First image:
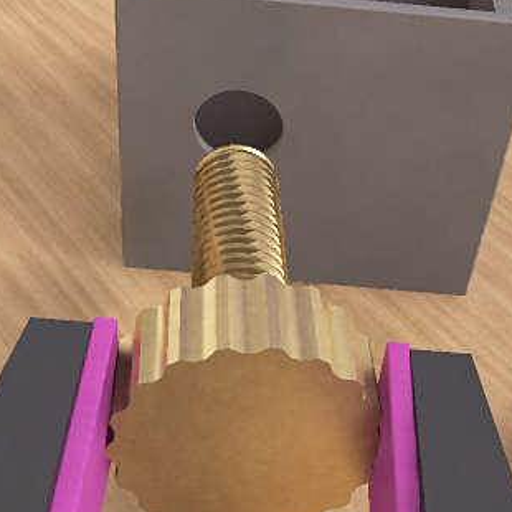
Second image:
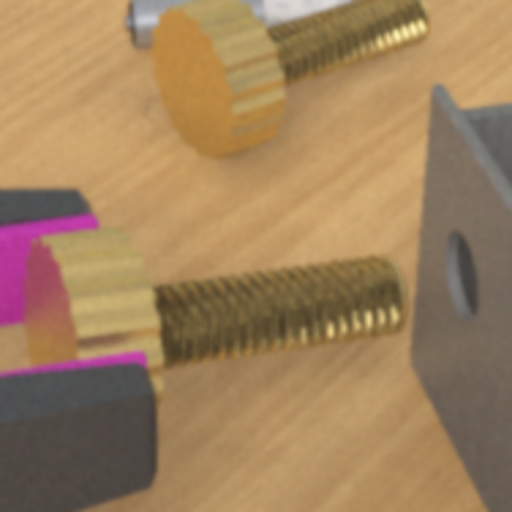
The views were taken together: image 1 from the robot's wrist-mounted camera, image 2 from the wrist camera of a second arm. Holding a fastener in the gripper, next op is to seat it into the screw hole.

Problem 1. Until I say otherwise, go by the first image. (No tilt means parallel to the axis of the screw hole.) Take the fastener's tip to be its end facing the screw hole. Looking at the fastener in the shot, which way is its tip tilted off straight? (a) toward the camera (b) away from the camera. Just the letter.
b

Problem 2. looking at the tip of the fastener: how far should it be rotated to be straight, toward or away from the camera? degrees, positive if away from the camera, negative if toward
-5°

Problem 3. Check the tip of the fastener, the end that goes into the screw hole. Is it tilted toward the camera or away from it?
Away from it

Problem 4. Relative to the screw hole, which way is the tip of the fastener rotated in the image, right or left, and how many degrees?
Left, 5 degrees

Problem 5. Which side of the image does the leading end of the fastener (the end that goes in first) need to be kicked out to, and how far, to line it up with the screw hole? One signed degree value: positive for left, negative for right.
-5°

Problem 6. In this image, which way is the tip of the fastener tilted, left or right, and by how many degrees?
Left, 5 degrees

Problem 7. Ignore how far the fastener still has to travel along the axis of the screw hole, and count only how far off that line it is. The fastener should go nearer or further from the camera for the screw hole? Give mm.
Nearer, 1 mm.
